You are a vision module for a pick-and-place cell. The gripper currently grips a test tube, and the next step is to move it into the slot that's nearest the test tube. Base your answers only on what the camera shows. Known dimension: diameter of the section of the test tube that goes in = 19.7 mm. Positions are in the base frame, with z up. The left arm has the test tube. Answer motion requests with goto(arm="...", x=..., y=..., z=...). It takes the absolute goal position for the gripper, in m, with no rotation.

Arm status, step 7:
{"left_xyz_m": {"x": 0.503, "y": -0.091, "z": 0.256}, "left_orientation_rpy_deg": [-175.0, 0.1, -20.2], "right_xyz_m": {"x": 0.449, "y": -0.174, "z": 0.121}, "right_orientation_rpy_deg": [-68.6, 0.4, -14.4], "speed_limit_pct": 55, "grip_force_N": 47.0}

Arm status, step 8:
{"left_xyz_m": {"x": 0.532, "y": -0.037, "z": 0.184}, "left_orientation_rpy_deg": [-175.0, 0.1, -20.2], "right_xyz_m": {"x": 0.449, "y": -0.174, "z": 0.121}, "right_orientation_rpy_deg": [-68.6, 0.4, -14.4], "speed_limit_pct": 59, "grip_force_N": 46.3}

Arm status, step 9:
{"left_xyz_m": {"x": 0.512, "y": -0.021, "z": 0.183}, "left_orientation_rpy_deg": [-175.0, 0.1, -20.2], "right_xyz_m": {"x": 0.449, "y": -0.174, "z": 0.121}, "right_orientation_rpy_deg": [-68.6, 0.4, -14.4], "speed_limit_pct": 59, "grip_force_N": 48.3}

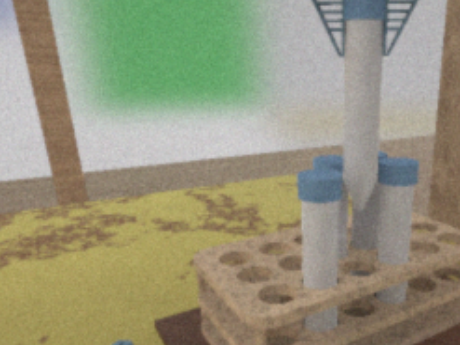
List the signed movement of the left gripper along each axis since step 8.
{"x": -0.020, "y": 0.016, "z": -0.001}
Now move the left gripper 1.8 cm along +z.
goto(arm="left", x=0.512, y=-0.021, z=0.201)
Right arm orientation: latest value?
[-68.6, 0.4, -14.4]
